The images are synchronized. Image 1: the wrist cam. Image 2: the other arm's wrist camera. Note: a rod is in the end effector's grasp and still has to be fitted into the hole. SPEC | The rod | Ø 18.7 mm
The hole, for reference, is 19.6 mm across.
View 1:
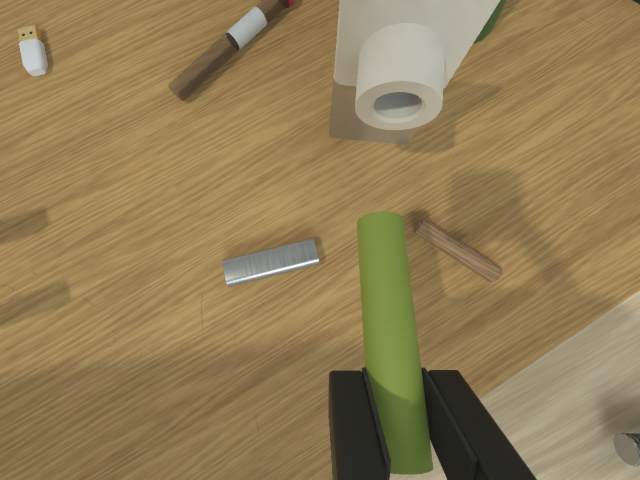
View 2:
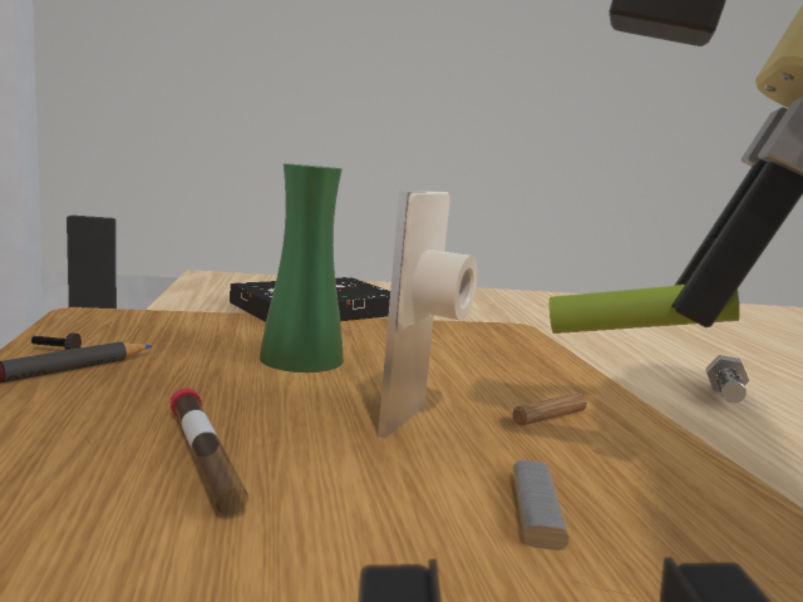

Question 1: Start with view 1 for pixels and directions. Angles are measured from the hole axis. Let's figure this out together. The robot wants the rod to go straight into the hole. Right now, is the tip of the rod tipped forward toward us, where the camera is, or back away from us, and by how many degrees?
Back away from us, 13 degrees.

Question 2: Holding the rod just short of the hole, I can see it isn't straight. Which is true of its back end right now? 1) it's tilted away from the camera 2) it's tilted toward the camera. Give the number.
2

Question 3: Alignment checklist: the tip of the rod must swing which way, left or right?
right

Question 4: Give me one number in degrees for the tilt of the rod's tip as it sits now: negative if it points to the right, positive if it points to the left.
+8°

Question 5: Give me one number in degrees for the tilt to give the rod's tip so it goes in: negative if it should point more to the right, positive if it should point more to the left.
-8°

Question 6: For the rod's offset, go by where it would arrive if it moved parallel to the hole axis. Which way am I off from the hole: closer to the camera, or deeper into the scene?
Deeper into the scene.

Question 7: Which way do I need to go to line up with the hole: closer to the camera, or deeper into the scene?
Closer to the camera.

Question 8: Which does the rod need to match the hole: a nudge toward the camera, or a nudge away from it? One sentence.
It needs a nudge toward the camera.

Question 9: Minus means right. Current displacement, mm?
4.1 mm
